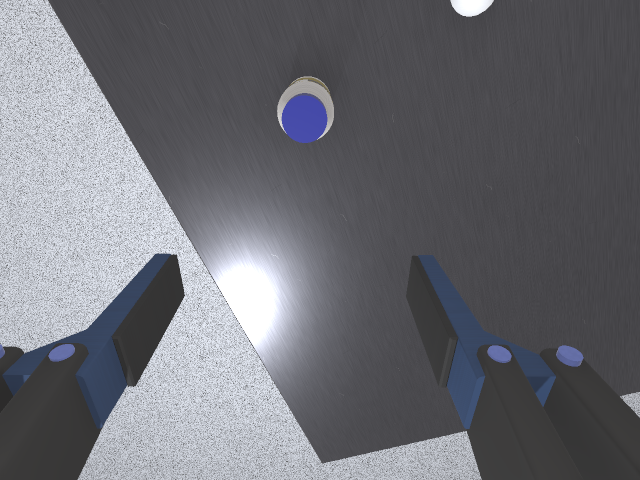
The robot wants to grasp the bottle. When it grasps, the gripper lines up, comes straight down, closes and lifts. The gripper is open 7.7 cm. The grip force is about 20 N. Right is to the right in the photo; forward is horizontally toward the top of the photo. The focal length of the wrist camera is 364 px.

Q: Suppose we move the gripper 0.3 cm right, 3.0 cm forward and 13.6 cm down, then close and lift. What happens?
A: It's held firmly, and lifts cleanly.

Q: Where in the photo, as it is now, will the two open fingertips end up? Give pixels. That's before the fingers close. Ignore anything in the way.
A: (248, 118) and (370, 119)

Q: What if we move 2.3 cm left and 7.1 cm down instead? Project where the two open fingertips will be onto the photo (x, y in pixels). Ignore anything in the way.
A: (183, 200) and (333, 201)

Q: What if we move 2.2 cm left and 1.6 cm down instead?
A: (138, 251) and (341, 253)
